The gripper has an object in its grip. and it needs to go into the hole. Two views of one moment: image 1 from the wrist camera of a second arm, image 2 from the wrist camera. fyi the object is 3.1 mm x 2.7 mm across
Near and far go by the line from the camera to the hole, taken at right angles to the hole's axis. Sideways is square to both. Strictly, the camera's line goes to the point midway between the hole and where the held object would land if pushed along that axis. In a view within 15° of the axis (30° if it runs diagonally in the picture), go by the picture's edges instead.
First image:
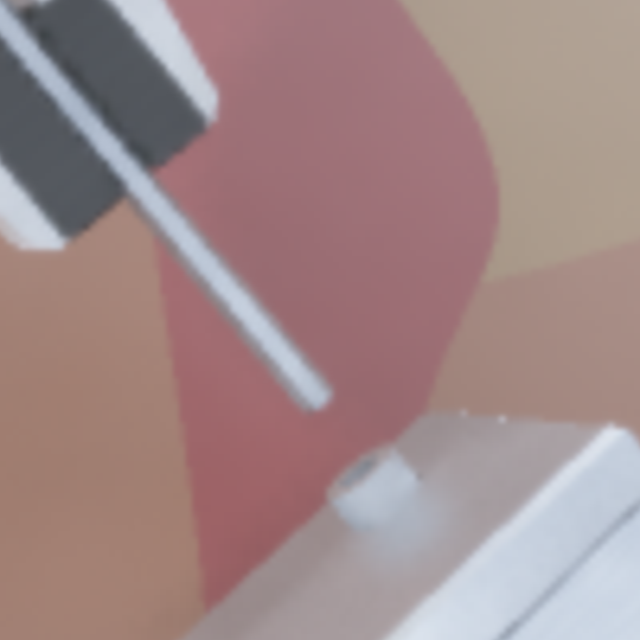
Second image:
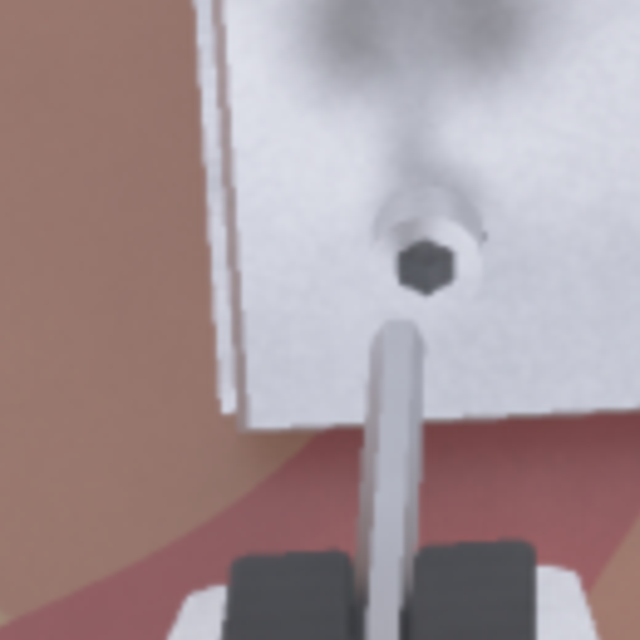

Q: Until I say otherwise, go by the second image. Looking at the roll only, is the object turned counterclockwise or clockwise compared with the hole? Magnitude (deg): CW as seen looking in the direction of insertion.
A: counterclockwise, 23°
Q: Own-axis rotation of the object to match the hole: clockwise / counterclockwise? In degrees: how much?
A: clockwise, 23°
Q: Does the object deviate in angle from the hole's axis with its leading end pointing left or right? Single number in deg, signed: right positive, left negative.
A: 0
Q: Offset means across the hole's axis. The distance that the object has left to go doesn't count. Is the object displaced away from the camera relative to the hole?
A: Yes
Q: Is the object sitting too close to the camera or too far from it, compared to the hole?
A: Too far
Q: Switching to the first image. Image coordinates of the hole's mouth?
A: (359, 472)
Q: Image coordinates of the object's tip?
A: (320, 403)
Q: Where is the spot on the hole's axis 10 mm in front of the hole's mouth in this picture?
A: (282, 380)
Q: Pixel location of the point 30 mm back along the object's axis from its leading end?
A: (79, 115)
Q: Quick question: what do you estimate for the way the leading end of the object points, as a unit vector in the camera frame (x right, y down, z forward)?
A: [0.55, 0.75, 0.38]
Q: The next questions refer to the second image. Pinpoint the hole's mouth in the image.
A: (426, 267)
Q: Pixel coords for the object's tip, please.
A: (398, 339)
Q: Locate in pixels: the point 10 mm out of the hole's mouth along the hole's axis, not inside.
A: (422, 357)
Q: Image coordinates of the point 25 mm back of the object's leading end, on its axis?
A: (383, 606)
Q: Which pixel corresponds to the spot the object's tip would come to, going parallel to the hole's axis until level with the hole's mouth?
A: (401, 283)
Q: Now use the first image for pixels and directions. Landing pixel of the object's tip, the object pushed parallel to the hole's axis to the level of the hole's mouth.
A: (367, 459)
